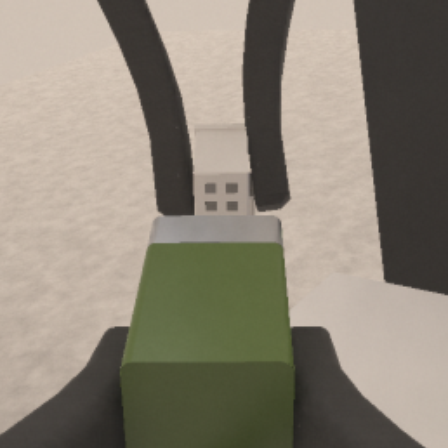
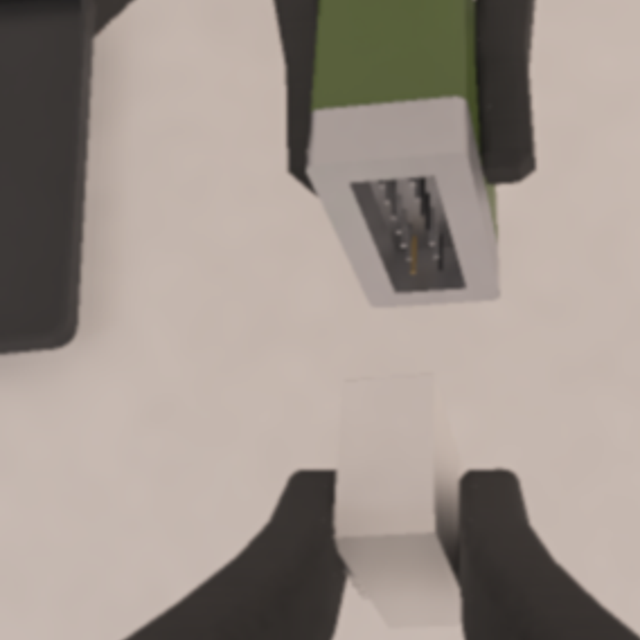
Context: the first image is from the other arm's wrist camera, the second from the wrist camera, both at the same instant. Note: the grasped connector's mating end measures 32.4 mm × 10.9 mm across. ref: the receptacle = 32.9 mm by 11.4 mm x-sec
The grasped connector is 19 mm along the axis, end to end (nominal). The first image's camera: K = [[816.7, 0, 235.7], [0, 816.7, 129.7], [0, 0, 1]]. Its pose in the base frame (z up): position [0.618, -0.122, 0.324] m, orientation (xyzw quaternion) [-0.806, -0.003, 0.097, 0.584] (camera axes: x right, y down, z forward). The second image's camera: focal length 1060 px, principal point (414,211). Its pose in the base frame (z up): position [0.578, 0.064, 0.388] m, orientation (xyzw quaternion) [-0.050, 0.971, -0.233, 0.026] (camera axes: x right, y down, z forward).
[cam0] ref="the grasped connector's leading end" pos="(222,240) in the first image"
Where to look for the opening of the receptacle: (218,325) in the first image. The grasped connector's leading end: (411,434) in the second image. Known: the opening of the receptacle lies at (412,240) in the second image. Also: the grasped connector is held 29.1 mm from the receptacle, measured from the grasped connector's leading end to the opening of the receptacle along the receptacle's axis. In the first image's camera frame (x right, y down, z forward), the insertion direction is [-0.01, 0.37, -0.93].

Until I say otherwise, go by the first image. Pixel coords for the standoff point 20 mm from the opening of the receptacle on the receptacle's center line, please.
(221,264)

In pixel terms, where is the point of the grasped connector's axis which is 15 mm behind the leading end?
(222,201)

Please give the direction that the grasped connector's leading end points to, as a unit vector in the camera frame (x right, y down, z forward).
[0.01, 0.47, -0.88]

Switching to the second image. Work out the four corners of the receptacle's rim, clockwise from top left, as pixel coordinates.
(348,182), (434,175), (467,288), (395,293)

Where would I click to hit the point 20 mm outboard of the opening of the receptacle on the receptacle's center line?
(411,369)

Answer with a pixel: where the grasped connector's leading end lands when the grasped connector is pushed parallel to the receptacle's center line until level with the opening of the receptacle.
(413,239)

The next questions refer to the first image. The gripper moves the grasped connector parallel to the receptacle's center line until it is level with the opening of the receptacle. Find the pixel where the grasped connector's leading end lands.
(218,324)

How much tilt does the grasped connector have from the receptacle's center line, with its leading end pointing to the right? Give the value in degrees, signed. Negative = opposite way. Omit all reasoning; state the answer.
1

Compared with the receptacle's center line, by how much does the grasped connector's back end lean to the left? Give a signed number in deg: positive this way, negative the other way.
1

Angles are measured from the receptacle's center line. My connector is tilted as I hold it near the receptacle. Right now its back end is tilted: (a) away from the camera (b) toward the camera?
b

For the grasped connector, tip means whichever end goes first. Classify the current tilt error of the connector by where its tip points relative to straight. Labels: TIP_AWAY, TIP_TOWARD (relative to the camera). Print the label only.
TIP_AWAY

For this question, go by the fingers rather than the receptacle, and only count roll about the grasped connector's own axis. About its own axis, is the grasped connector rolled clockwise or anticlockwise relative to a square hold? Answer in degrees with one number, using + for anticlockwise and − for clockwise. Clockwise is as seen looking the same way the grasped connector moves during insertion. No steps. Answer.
8

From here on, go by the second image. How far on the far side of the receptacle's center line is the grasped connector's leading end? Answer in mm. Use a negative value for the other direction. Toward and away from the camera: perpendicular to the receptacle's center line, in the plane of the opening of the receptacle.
-0.2
